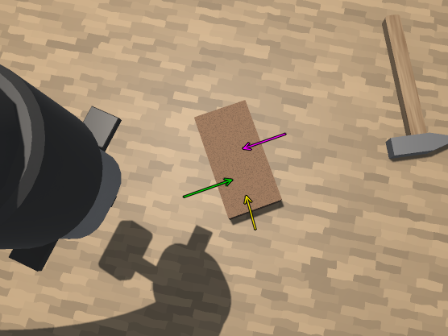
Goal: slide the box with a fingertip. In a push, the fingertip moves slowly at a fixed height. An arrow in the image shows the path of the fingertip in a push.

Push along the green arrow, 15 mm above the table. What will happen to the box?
It slides, and turns counterclockwise by about 15° (seen from above).
